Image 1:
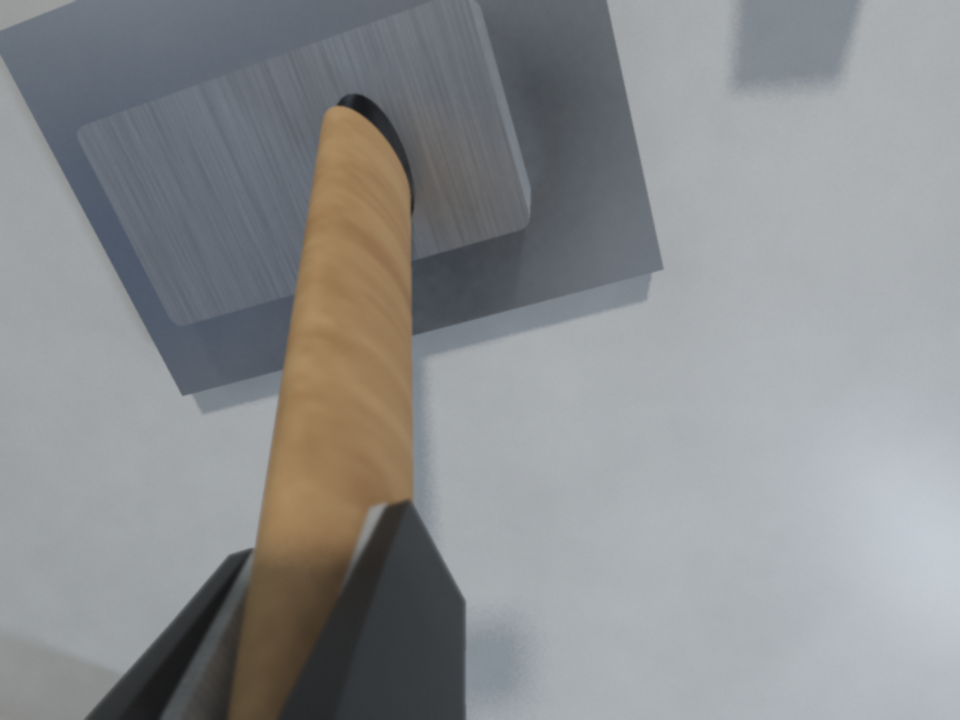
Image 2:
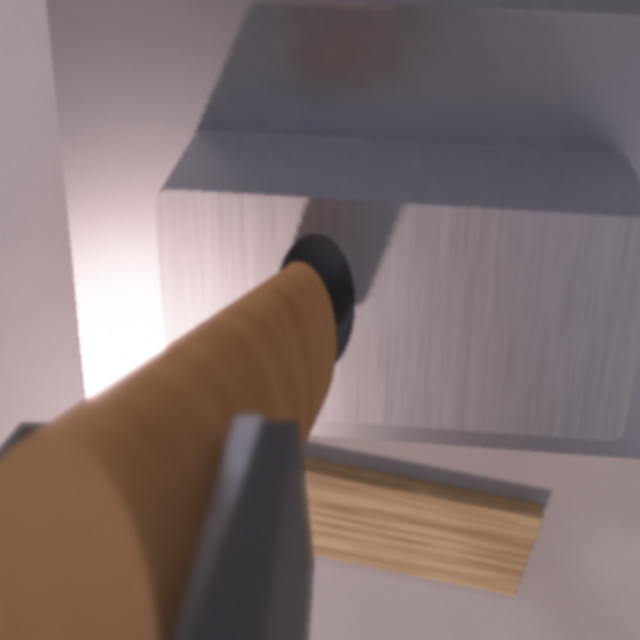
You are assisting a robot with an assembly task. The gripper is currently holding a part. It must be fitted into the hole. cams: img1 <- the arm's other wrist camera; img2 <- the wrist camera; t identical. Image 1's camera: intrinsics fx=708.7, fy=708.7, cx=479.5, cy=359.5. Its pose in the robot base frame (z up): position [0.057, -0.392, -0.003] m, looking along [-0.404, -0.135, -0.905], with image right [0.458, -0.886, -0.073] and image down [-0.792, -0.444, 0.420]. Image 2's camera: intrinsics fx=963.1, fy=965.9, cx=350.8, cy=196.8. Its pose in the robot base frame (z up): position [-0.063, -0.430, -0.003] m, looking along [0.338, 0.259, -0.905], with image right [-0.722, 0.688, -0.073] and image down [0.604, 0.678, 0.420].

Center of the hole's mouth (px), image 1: [373, 166]
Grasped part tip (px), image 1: [368, 166]
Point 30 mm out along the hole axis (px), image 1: [339, 194]
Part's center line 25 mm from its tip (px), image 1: [363, 241]
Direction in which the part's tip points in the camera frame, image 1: [-0.07, -0.73, 0.68]
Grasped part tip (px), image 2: [300, 340]
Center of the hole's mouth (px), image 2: [314, 306]
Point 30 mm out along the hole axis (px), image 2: [295, 402]
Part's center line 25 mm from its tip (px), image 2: [280, 367]
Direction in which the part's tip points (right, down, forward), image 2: [0.08, -0.02, 1.00]
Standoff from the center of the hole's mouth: 0.0101 m
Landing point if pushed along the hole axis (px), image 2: [307, 310]
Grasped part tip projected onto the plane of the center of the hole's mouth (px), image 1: [378, 158]
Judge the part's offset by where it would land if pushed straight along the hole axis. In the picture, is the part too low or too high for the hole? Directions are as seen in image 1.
It's too high in the picture.
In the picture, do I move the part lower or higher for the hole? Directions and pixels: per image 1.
Move it lower in the picture.
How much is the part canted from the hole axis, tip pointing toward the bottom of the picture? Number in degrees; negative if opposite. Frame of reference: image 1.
-22
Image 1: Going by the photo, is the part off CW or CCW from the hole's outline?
It's off 6° CCW.
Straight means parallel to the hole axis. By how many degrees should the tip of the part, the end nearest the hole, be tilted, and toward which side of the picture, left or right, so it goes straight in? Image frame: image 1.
8° to the right
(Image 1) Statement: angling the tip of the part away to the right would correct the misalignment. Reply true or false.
true
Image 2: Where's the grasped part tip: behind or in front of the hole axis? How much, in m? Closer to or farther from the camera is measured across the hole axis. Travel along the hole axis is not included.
0.0014 m behind
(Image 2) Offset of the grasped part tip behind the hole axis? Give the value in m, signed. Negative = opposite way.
0.0014
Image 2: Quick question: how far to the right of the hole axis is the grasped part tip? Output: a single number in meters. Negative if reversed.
-0.0013
